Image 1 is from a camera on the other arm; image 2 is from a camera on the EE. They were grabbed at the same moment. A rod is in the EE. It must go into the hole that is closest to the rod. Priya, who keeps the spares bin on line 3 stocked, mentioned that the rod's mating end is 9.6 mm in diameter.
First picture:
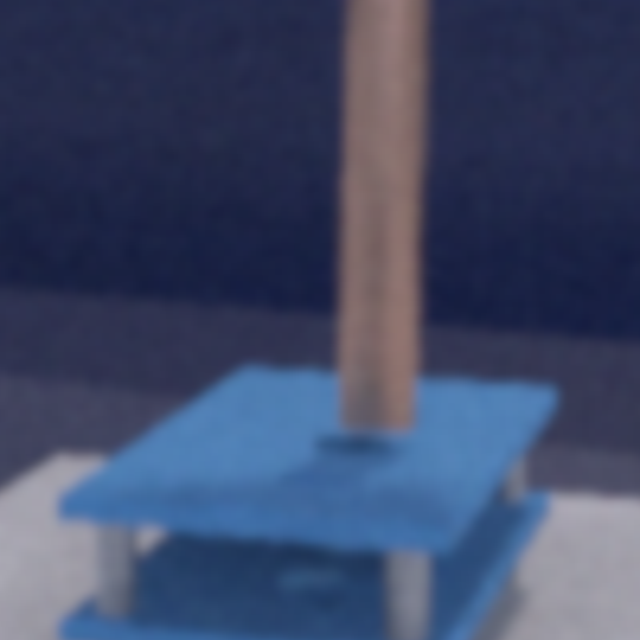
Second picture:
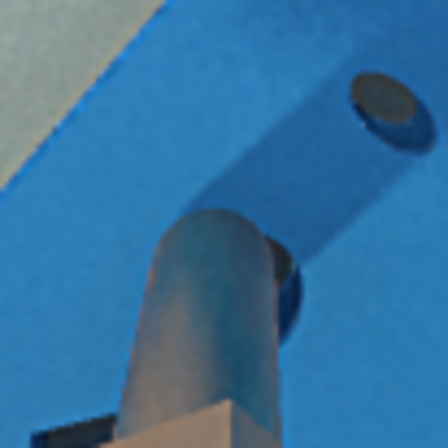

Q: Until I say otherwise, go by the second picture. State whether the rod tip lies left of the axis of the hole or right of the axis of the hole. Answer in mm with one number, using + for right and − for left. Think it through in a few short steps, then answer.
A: Tip at (212, 272), hole at (242, 295)
Gap along the axis ≈ 2.6 mm
Pushed straight in, it lands at (213, 264)
Its miss has a component of 29.3 px left
Scale that way ≈ 12.74 px/mm
Offset = 29.3 / 12.74 = 2.3 mm
Answer: -2.3
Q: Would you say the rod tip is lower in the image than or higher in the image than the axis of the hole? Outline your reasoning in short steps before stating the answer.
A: Tip at (212, 272), hole at (242, 295)
Gap along the axis ≈ 2.6 mm
Pushed straight in, it lands at (213, 264)
Its miss has a component of 31.3 px up in the image
Scale that way ≈ 13.43 px/mm
Offset = 31.3 / 13.43 = 2.3 mm
Answer: Higher
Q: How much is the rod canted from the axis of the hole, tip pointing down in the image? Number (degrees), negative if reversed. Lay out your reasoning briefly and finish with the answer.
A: Tip at (212, 272)
30 mm back along its center line: (201, 404)
If it were straight, that would be at (205, 385)
The difference has a component of 18.3 px down in the image
At about 17.71 px/mm, that's 18.3 / 17.71 = 1.0 mm
Its rear end leans asin(1.0 / 30) = 2° that way, so its tip points up in the image
Answer: -2
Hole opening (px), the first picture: (351, 444)
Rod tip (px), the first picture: (376, 425)
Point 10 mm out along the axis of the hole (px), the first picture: (353, 365)
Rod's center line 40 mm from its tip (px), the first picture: (386, 94)
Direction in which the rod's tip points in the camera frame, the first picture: [0.02, 0.95, 0.31]
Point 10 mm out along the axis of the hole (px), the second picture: (242, 328)
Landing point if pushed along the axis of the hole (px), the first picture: (376, 446)
